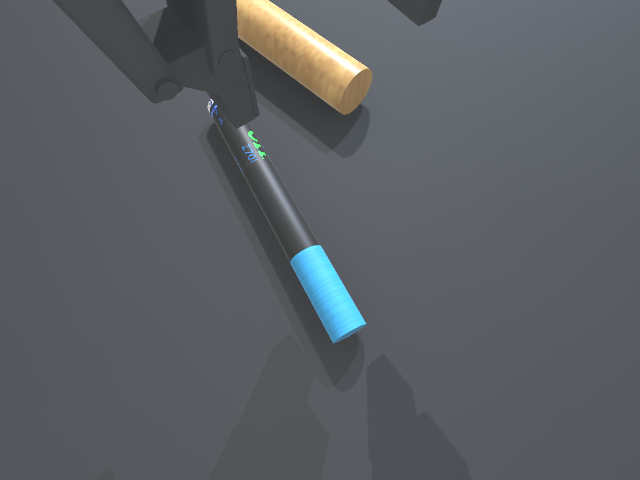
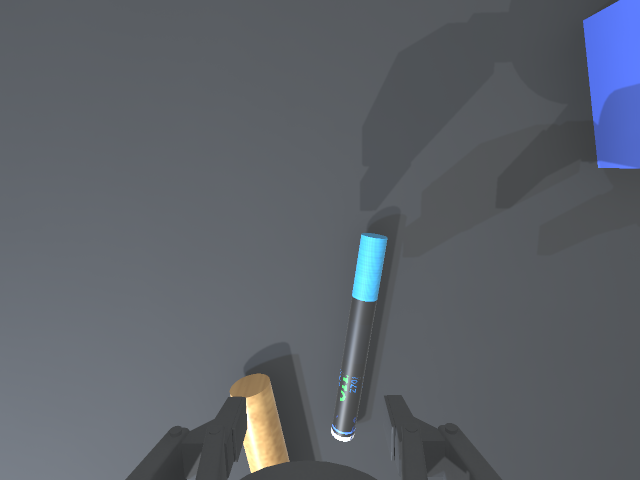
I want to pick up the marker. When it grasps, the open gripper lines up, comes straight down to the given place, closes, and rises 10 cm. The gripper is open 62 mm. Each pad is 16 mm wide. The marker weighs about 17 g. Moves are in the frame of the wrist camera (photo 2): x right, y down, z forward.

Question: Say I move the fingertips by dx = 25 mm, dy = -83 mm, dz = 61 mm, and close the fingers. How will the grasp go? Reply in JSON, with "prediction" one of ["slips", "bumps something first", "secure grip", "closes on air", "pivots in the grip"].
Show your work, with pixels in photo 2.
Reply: Open fingertips: [305, 233] and [406, 231]
Their height above the table: 8 mm
Way in: clear.
The fingers overlap it by 9 mm from their tips.
Width at the pads: 15 mm
Once gripped, the pads press on it head-on.
Weight: about 17 g
Center of mass: [357, 339], 68 mm horizontally from the middle of where it's gripped
The pads can hold that.
Answer: {"prediction": "secure grip"}

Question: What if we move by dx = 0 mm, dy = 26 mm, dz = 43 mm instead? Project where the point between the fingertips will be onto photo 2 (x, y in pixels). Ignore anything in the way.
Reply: [316, 422]

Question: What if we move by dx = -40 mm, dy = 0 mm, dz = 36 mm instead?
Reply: [243, 380]

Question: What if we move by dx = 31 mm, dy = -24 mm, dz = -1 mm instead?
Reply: [384, 358]

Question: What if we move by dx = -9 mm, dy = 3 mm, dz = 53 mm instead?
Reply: [301, 375]
